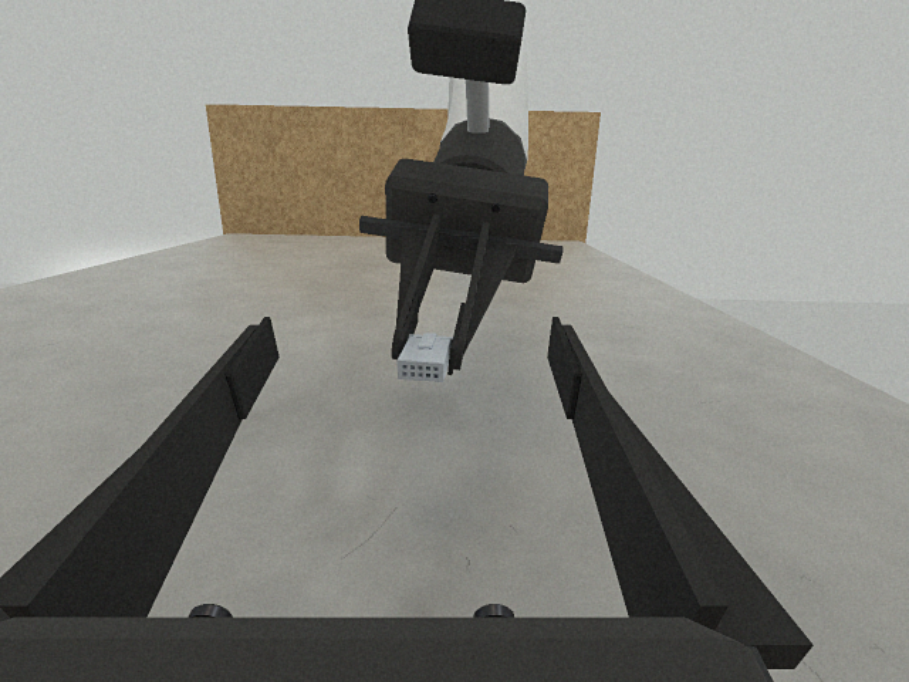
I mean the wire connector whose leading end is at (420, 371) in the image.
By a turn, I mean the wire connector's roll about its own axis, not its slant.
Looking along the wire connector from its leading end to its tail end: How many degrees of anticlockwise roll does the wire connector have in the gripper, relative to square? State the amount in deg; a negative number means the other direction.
7

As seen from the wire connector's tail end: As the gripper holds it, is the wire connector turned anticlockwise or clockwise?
clockwise
